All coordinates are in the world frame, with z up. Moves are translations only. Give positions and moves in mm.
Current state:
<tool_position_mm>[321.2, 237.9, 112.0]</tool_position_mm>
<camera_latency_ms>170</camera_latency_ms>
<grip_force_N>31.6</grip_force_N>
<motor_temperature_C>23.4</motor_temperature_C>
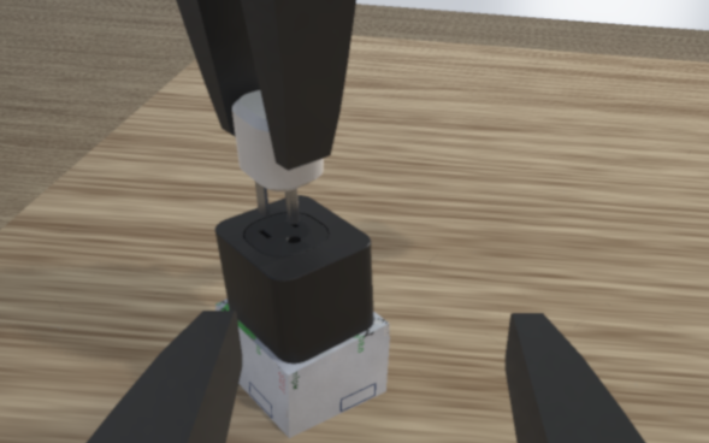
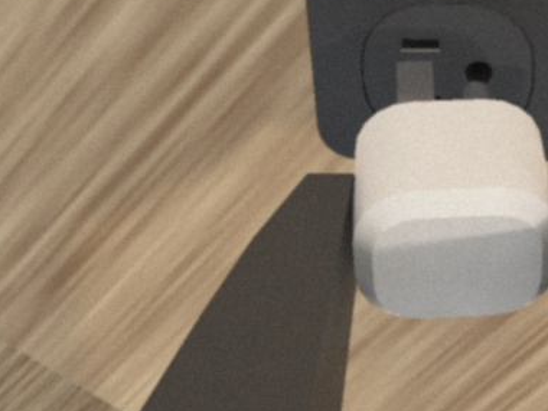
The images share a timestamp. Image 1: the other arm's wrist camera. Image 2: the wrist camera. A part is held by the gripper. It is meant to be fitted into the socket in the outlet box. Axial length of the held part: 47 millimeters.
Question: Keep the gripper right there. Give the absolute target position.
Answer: [321.2, 237.9, 112.0]
